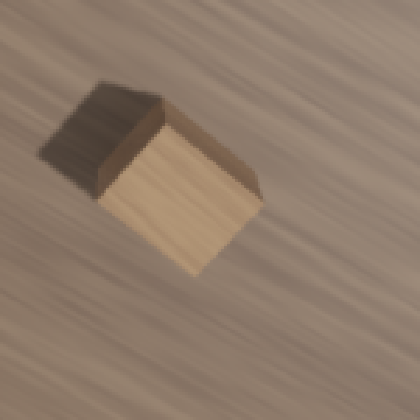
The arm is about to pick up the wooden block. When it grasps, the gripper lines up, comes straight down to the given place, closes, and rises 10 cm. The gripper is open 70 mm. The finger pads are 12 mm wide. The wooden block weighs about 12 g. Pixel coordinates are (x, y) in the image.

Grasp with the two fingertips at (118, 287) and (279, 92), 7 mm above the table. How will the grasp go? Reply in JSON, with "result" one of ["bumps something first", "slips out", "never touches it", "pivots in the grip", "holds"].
{"result": "holds"}
